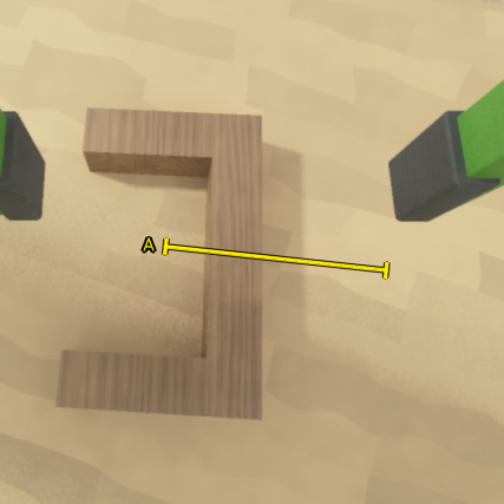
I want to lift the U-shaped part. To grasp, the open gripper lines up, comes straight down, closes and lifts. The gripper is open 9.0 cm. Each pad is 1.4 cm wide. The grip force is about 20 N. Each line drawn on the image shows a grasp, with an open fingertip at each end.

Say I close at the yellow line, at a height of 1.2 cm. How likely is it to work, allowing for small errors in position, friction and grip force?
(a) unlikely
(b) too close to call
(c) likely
c
